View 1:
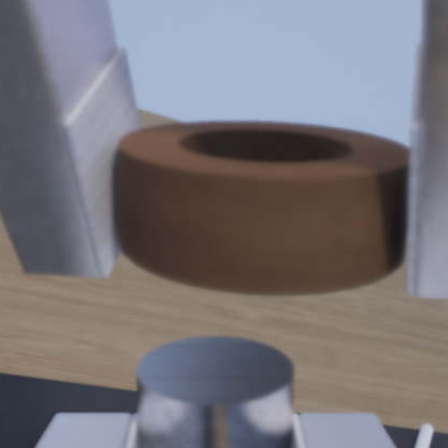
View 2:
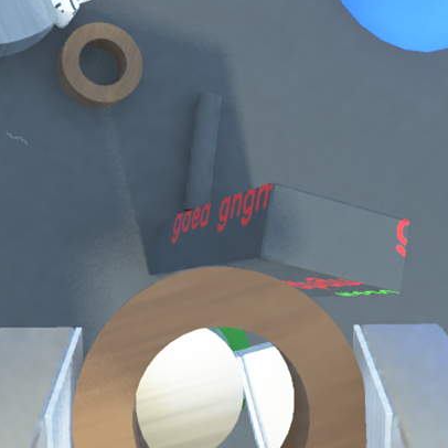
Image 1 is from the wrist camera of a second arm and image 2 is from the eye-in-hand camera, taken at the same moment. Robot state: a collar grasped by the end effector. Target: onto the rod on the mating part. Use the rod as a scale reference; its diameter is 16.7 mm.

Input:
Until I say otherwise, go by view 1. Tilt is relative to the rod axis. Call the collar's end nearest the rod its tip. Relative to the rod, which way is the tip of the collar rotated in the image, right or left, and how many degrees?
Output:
Left, 2 degrees
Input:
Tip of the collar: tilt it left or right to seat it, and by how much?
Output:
Right by 2°
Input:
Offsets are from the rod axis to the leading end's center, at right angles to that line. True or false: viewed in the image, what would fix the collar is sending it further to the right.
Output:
False
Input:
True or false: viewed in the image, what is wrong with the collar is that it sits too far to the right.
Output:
True
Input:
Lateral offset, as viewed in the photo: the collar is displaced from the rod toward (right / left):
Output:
Right
